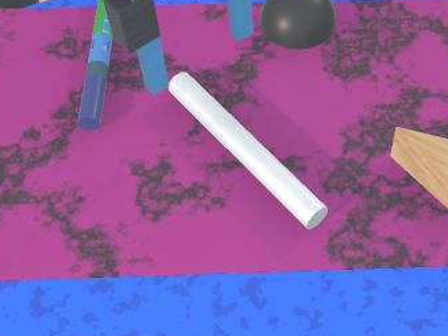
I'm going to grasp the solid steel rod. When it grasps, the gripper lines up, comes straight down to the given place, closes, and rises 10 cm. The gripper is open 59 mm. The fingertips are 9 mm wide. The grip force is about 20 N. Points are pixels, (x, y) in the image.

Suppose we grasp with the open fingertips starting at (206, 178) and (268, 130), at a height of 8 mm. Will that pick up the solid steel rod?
Yes.
